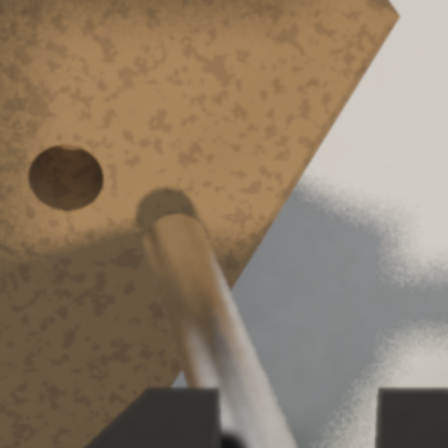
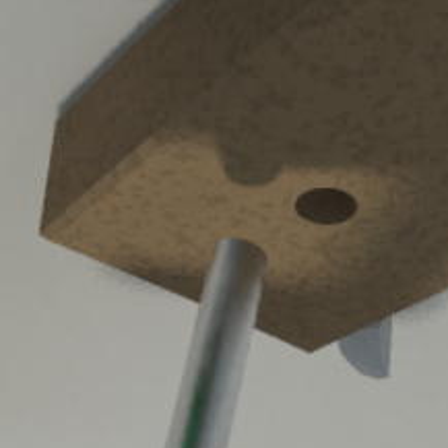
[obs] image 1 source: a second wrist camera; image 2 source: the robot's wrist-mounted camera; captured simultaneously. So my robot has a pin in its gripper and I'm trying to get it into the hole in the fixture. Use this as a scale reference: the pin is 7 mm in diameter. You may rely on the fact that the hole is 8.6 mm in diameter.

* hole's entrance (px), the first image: [66, 178]
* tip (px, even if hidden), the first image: [173, 239]
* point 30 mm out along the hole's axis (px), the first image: [49, 325]
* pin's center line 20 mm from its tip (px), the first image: [213, 345]
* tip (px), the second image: [240, 251]
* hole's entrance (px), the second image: [326, 206]
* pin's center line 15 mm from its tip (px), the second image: [218, 353]
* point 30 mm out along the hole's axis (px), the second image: [328, 409]
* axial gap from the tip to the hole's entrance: 11.0 mm
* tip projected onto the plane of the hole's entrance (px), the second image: [242, 182]
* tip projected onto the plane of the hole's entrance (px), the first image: [170, 193]

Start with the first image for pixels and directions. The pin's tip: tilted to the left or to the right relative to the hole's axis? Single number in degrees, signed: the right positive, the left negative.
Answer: -9

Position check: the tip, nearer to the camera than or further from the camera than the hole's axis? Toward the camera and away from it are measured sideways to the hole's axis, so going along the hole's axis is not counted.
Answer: further

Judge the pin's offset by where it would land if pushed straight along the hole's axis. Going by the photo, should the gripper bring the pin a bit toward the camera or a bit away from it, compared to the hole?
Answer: A bit toward the camera, 1.6 mm.

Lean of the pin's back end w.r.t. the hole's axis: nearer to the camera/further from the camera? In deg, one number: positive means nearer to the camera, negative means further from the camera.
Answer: 0

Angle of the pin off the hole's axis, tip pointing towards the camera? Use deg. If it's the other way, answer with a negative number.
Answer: 0
